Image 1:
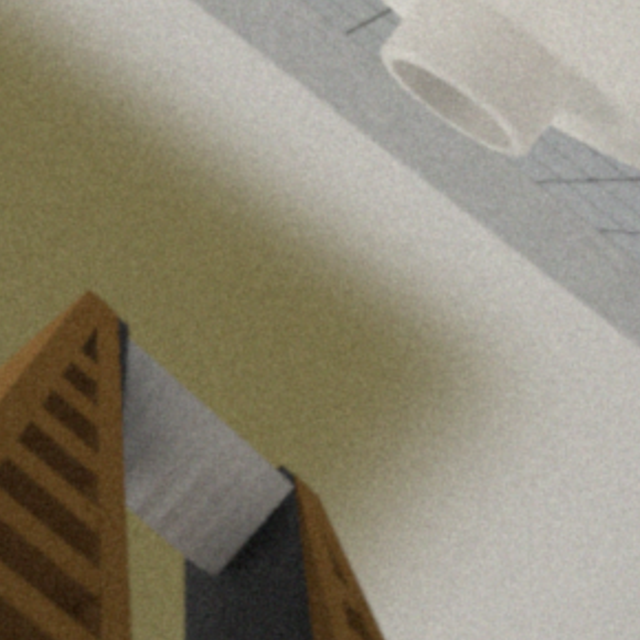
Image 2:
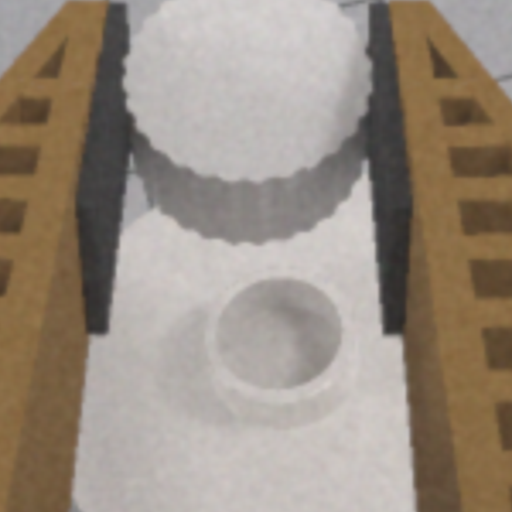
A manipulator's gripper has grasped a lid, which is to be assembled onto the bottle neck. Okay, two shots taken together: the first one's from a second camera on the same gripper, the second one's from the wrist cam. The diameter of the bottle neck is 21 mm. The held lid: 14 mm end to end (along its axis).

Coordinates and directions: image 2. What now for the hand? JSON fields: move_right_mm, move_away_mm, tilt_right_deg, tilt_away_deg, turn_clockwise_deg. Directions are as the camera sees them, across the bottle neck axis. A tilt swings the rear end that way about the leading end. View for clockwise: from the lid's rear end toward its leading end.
{"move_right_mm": -1.0, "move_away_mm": -1.3, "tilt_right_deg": -5, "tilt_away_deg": 2, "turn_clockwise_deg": 0}
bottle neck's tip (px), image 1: (450, 104)
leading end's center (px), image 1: (208, 409)
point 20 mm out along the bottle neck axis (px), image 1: (349, 239)
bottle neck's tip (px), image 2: (278, 332)
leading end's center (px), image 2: (249, 142)
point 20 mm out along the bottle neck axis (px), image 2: (264, 263)
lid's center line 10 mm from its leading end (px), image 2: (248, 93)
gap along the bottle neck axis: 46 mm
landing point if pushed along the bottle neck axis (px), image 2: (284, 323)
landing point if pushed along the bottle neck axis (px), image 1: (440, 99)

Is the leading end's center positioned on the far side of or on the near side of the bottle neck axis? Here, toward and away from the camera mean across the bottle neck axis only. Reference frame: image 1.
far side

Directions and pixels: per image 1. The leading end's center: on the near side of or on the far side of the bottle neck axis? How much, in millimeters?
1 mm to the far side

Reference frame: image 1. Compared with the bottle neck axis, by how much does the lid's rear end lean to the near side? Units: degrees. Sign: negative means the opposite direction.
3

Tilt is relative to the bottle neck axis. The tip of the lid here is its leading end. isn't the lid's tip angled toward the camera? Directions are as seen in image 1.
no
